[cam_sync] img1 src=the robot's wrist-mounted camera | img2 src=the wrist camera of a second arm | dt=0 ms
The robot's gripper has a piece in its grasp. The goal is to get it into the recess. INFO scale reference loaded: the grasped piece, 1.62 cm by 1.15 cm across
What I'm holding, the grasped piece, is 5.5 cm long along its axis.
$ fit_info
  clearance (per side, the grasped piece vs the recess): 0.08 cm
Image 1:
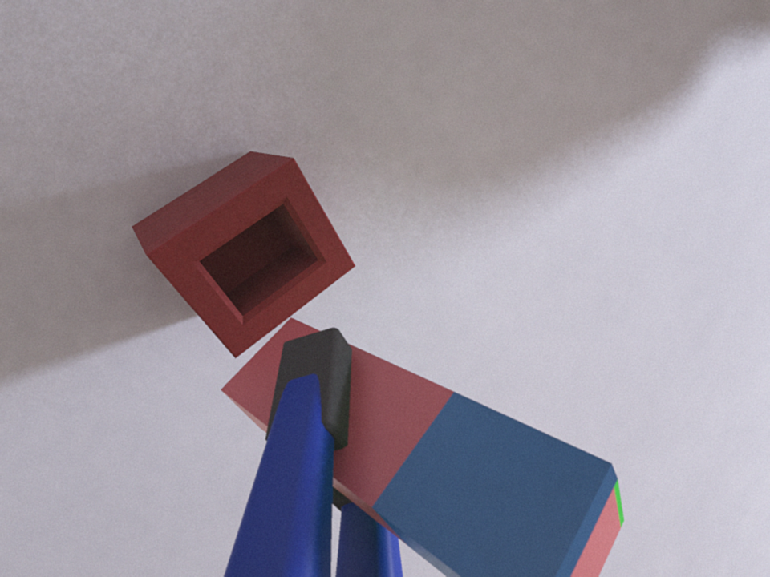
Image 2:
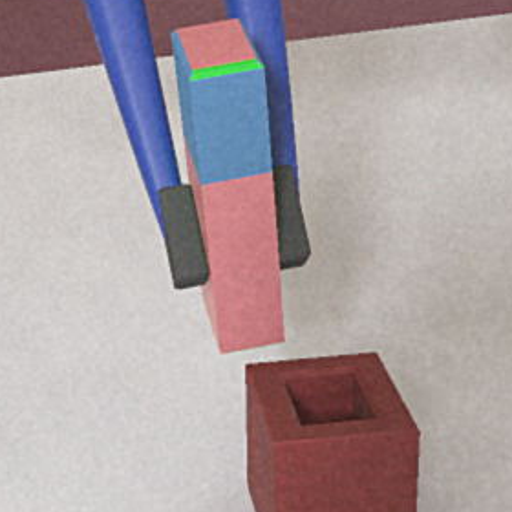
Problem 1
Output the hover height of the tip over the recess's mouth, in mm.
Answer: 10 mm
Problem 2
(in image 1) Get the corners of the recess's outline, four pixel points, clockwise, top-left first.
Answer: [200, 262], [285, 204], [320, 261], [244, 318]
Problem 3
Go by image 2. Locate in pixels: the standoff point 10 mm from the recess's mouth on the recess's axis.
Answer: [329, 343]
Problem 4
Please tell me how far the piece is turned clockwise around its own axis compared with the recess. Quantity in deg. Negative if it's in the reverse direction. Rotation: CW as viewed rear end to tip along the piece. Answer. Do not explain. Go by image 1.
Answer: -2
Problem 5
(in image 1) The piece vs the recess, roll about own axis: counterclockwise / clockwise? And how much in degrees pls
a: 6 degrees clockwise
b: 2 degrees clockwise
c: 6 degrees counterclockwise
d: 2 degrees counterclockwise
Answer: d
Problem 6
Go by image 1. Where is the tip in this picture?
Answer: [272, 371]
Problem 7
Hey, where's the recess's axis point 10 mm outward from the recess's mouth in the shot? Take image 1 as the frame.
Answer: [283, 276]
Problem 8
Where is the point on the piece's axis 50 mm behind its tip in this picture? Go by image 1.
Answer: [538, 535]
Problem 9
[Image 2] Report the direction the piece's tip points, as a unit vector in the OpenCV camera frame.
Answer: [0.10, 0.76, 0.64]
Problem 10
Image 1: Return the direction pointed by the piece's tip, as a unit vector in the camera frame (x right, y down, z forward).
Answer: [-0.70, -0.22, 0.68]
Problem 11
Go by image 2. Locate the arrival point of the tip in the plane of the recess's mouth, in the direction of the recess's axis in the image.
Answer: [244, 372]
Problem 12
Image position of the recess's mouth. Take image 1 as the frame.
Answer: [264, 261]
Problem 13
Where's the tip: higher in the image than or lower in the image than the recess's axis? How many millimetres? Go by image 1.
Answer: Lower, 17 mm
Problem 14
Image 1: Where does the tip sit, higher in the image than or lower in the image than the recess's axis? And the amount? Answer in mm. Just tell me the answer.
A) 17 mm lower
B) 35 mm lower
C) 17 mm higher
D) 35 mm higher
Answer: A
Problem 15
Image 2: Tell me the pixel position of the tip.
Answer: [243, 323]
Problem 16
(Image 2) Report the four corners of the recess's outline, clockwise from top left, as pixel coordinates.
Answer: [282, 374], [353, 367], [377, 415], [301, 422]
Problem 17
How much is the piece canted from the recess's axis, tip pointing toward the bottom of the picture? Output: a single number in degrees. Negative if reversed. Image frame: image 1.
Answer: 1
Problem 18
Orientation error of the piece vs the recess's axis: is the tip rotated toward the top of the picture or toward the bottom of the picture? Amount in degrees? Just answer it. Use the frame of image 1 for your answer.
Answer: Down, 1 degree
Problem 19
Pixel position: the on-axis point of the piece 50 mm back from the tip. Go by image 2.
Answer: [218, 75]
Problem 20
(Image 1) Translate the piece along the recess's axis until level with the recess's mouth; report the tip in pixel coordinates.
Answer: [255, 349]
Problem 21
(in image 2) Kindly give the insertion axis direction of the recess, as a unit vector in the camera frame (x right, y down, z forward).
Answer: [0.04, 0.89, 0.45]
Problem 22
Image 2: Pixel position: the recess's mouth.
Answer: [328, 394]
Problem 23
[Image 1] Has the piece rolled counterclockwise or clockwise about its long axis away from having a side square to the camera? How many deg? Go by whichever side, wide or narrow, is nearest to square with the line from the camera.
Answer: Clockwise, 13 degrees
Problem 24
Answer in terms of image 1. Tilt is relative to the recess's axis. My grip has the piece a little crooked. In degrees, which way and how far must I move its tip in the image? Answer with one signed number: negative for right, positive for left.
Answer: -13°
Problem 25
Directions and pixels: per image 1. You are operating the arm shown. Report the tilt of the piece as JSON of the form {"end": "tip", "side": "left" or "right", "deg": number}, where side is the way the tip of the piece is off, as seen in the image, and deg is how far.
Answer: {"end": "tip", "side": "left", "deg": 13}
